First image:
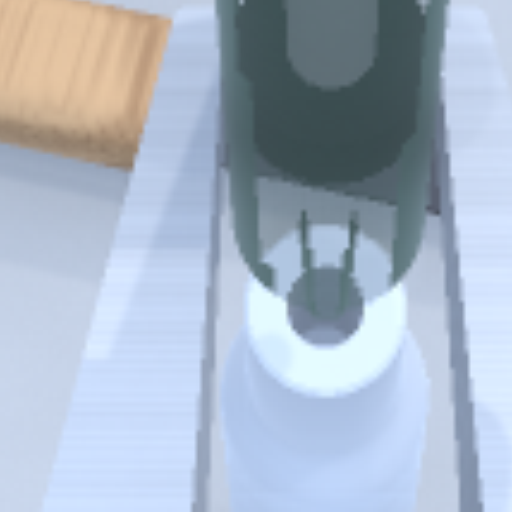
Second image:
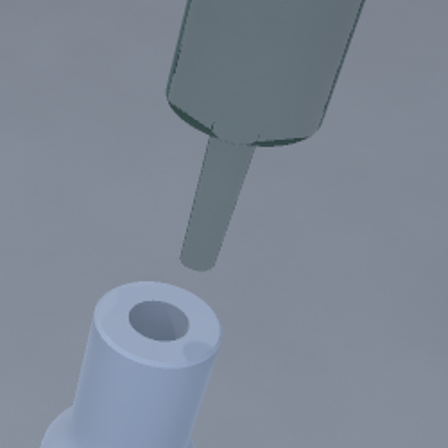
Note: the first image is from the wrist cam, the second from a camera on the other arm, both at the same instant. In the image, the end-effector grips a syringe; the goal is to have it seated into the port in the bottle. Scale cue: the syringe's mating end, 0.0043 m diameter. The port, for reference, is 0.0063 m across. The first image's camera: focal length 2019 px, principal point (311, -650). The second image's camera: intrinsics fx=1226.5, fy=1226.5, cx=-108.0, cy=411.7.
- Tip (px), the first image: (327, 298)
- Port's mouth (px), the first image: (325, 306)
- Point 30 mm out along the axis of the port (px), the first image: (327, 156)
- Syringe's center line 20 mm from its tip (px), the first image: (328, 197)
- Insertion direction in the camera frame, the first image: [0.00, 0.69, 0.72]
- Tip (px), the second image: (197, 260)
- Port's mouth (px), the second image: (158, 320)
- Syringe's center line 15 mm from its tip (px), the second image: (236, 128)
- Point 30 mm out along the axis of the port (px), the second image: (232, 57)
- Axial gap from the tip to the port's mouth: 8 mm
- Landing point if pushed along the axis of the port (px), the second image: (179, 321)
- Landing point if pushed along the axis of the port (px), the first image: (326, 333)
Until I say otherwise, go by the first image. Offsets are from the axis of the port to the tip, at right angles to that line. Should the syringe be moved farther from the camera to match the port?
Yes
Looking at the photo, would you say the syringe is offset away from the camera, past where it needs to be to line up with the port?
No
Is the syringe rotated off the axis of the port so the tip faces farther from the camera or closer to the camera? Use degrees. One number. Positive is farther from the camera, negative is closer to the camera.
0
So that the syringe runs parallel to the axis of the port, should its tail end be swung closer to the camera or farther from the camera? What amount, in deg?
0°
